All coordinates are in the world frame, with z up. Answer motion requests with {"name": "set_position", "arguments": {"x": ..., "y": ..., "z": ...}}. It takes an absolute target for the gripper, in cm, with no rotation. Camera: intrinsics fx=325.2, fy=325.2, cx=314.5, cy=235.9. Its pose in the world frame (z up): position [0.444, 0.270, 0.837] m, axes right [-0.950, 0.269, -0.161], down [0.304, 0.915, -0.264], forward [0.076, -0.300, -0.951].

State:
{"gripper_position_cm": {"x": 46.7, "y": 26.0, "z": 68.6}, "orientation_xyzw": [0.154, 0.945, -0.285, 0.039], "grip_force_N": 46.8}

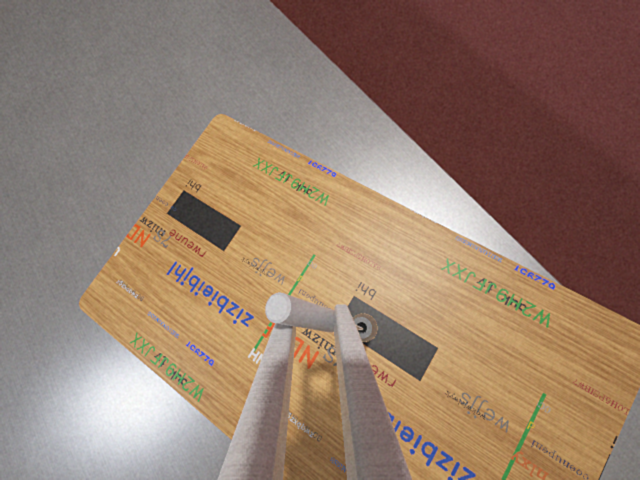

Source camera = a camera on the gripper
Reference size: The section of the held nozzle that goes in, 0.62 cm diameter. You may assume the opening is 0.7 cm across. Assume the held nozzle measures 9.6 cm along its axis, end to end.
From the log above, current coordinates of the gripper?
{"x": 46.7, "y": 26.0, "z": 68.6}
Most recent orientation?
[0.154, 0.945, -0.285, 0.039]
